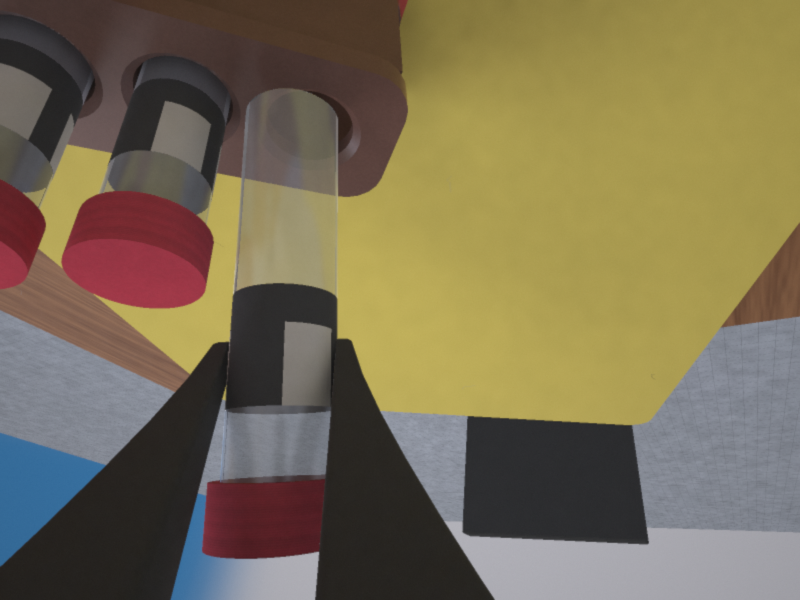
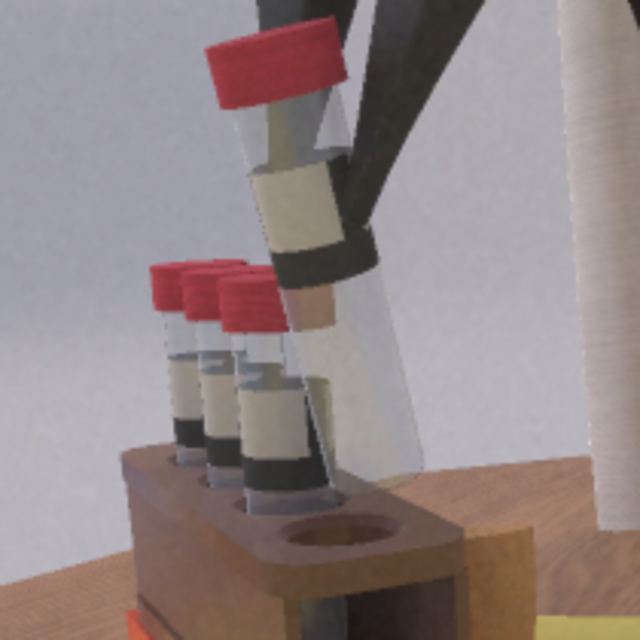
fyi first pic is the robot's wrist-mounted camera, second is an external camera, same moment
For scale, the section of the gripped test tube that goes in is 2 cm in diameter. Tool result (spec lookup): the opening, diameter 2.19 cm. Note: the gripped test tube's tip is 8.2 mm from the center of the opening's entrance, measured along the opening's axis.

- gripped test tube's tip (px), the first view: (293,116)
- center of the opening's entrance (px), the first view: (309,133)
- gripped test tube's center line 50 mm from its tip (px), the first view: (284,336)
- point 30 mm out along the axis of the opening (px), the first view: (303,227)
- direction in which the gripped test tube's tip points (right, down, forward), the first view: [-0.03, -0.96, 0.29]
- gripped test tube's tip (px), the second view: (379,477)
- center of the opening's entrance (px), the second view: (340,529)
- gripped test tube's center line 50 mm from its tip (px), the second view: (319,234)
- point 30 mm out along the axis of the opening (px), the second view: (330,379)
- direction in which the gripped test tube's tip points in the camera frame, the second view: [0.21, 0.88, 0.43]
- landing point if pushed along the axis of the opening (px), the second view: (381,516)
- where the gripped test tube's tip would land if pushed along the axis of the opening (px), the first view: (295,92)
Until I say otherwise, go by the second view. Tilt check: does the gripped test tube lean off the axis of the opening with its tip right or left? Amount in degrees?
right, 10°
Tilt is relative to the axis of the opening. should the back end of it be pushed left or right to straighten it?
right
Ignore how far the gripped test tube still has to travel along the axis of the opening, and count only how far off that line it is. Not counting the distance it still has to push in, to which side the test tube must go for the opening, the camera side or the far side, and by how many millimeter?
To the camera side, 9 mm.
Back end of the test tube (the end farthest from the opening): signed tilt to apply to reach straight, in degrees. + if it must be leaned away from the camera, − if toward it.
8°
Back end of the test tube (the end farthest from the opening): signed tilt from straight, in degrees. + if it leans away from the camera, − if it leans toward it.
-8°
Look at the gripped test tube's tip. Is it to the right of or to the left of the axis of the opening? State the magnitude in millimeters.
right, 8 mm
